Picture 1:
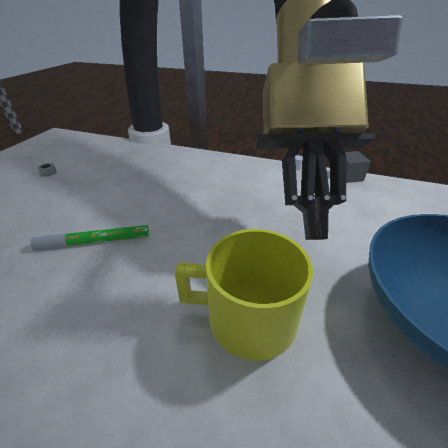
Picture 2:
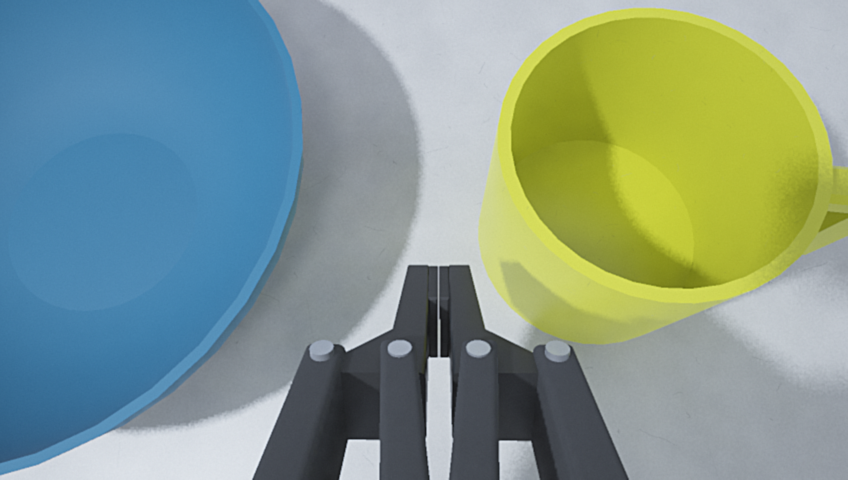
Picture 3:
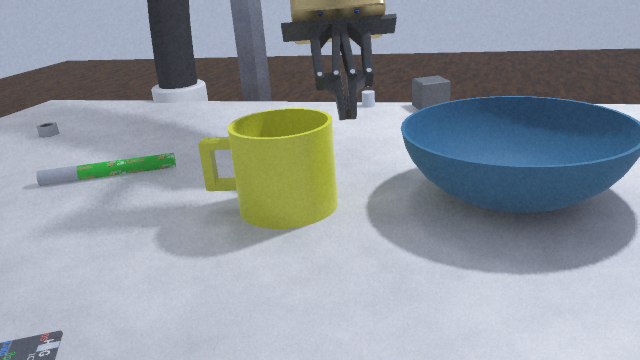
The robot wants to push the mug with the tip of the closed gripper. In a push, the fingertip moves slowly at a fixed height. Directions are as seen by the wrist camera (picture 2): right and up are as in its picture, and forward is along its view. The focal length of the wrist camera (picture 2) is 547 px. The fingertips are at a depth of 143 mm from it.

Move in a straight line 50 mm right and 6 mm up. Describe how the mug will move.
It slides, and turns counterclockwise by about 20° (seen from above).

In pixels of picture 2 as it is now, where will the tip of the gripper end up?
[628, 272]

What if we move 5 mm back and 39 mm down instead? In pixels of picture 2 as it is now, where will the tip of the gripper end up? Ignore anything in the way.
[439, 448]

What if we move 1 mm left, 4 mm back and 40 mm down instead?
[435, 451]
